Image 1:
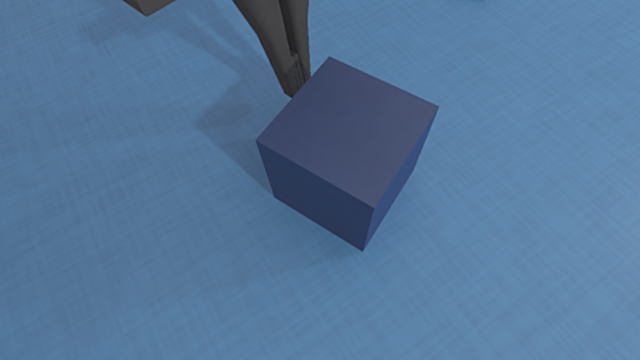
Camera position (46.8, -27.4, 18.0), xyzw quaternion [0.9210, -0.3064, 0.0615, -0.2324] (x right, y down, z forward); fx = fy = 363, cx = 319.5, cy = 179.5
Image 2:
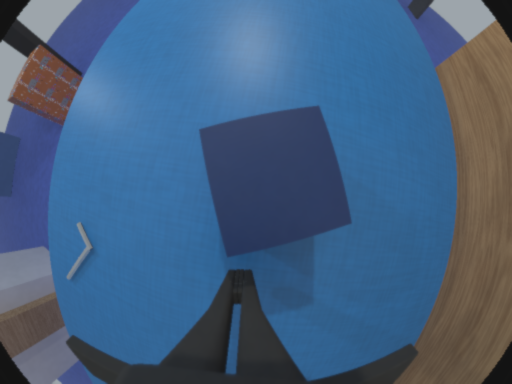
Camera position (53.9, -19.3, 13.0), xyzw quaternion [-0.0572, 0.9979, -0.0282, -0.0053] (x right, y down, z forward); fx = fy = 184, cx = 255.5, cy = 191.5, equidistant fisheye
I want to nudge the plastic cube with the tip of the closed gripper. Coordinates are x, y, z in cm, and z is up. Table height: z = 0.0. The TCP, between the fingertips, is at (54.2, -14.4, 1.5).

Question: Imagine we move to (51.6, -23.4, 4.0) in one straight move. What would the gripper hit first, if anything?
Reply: The plastic cube

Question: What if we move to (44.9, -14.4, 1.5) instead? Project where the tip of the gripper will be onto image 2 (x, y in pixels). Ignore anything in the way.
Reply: (363, 276)
